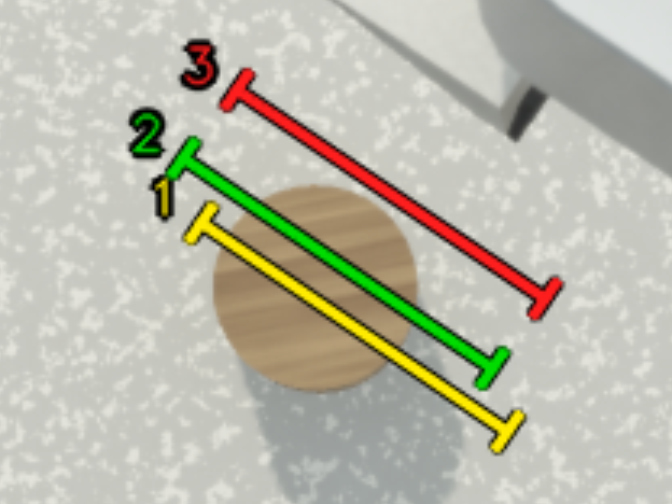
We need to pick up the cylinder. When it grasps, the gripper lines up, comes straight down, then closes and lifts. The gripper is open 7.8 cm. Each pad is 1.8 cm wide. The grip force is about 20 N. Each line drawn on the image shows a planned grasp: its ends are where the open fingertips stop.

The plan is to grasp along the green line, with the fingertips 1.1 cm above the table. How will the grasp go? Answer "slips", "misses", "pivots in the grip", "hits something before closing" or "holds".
holds
